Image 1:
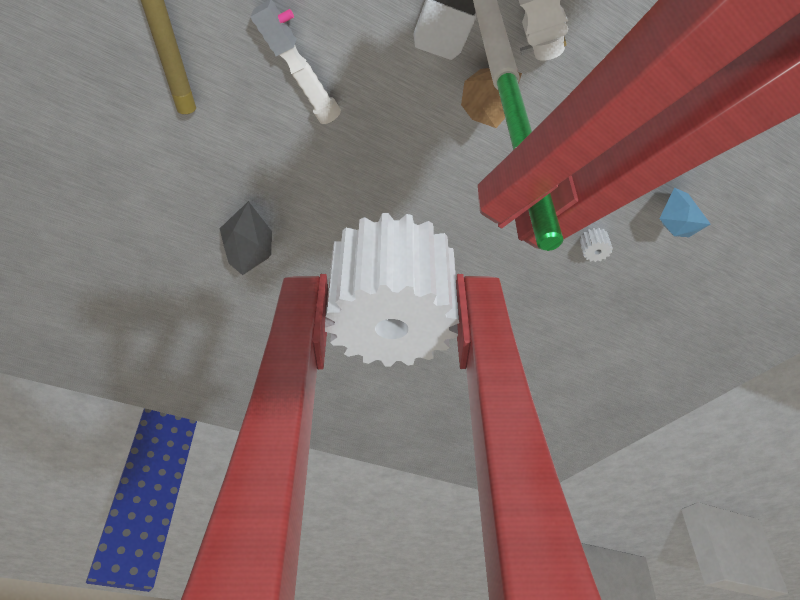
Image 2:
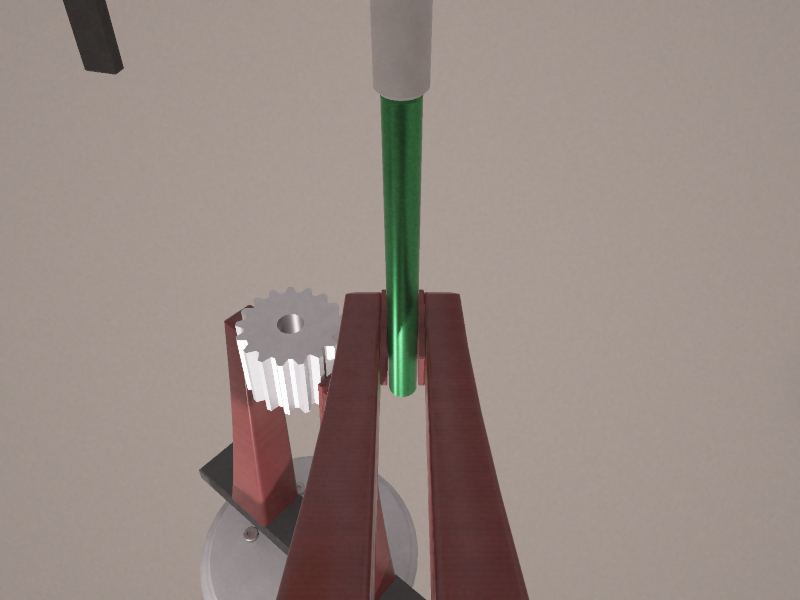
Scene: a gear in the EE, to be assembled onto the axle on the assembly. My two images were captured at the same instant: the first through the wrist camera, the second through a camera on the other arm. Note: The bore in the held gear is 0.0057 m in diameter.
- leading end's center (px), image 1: (392,258)
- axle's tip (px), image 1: (550,243)
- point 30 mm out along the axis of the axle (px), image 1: (587,378)
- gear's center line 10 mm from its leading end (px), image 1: (392,299)
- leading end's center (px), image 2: (290,323)
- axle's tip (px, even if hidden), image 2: (402,387)
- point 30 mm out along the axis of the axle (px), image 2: (403,470)
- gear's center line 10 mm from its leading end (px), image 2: (294,354)
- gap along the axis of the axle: 2.9 mm
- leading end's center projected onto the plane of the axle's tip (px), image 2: (288,314)
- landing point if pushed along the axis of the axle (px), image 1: (392,247)
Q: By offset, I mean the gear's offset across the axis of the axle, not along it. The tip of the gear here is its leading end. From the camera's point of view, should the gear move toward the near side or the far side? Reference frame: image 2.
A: Toward the near side.
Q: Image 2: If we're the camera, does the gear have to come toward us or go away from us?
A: toward us
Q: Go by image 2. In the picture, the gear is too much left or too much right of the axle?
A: Too much left
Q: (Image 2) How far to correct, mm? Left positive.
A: -20.6 mm
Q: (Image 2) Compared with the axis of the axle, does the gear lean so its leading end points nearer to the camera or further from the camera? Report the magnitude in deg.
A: 1 degree nearer
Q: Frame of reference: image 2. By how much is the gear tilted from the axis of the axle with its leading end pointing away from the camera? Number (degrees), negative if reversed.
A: -1
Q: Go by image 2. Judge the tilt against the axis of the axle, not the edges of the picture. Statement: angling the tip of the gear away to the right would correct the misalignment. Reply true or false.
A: false
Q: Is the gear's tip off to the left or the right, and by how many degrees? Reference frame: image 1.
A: The right, 2°
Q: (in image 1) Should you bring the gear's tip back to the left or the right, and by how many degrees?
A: The left, 2°
